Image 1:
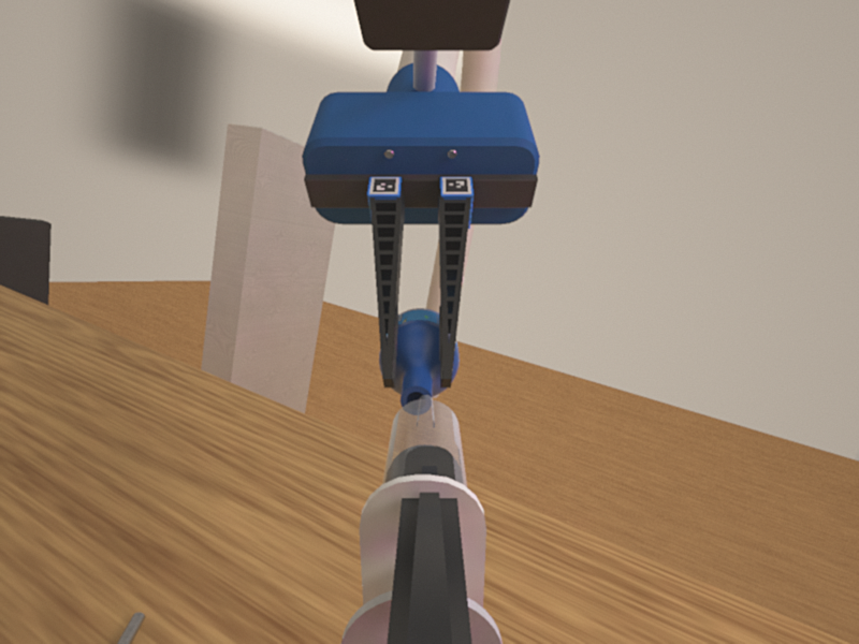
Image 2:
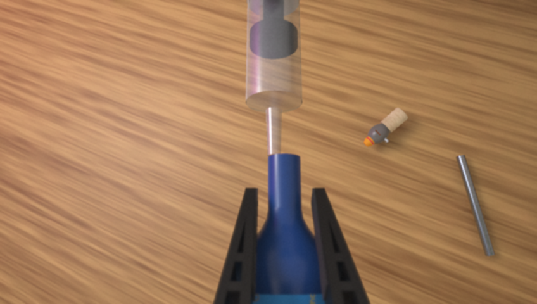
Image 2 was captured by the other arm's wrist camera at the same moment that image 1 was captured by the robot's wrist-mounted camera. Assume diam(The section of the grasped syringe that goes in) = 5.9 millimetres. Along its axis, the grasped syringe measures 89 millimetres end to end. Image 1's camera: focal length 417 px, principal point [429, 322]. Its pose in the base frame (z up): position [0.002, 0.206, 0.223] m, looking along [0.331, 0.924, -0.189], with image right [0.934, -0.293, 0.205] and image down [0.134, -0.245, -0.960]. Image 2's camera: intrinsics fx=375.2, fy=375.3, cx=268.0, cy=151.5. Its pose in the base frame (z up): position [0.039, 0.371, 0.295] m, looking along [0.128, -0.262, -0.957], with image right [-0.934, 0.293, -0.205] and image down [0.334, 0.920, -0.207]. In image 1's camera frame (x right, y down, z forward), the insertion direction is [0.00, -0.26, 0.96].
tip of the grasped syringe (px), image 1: [426, 400]
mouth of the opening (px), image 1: [416, 400]
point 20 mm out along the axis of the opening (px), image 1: [414, 429]
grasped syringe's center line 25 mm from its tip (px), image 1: [425, 437]
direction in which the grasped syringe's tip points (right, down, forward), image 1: [0.00, -0.26, 0.96]
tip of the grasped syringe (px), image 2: [274, 155]
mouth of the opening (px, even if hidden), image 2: [284, 157]
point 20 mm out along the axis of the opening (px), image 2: [283, 105]
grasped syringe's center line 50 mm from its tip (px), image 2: [273, 33]
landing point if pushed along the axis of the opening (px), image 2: [274, 157]
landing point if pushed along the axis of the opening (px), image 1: [426, 399]
